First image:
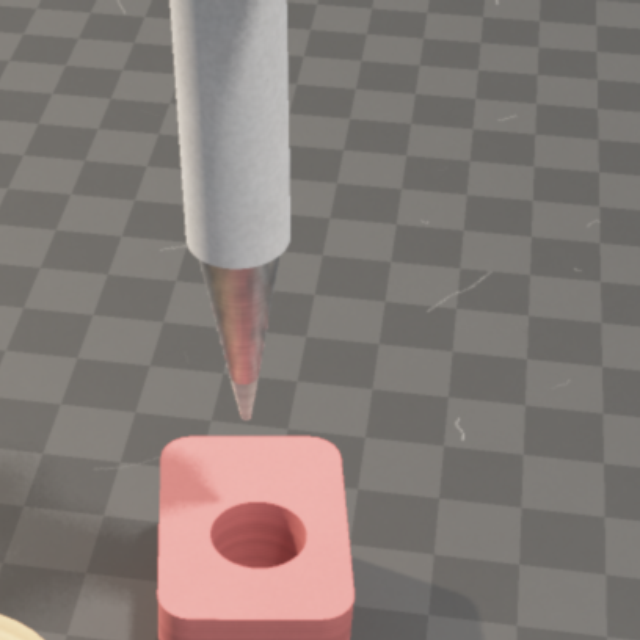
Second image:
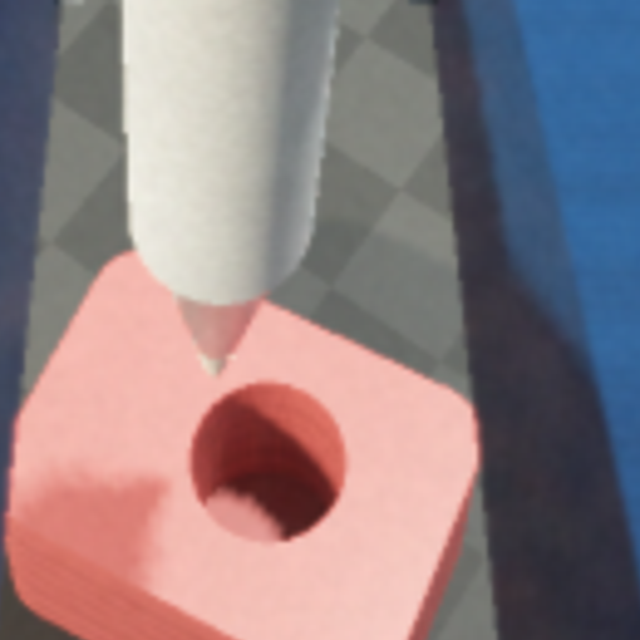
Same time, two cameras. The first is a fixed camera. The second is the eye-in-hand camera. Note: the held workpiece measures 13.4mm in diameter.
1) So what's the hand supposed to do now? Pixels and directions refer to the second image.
Tilt the held workpiece's tail end 4.0° farther from the camera, pivoting on its bottom. Move the held workpiece 5 mm right. Then guide it straight in.
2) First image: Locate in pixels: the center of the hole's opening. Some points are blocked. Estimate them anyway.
(258,534)
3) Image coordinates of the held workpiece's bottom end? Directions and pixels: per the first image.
(246,416)
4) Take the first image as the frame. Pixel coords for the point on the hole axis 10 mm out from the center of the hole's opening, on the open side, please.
(260,484)
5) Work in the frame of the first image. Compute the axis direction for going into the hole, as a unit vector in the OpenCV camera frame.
[0.00, 0.75, 0.66]
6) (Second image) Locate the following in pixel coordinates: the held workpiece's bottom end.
(214,369)
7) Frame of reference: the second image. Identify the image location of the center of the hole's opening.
(268,460)
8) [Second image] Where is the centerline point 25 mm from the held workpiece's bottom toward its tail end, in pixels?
(220,249)
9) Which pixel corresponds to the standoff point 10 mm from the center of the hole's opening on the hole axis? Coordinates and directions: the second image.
(269,414)
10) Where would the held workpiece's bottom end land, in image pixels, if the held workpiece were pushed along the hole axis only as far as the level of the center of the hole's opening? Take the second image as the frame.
(216,460)
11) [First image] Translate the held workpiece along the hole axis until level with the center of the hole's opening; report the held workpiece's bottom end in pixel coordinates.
(243,515)
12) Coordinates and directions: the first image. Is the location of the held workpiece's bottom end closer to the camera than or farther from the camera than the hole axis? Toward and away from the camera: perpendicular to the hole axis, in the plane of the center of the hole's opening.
farther
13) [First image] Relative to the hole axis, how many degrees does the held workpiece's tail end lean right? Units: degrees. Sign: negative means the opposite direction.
-2.9
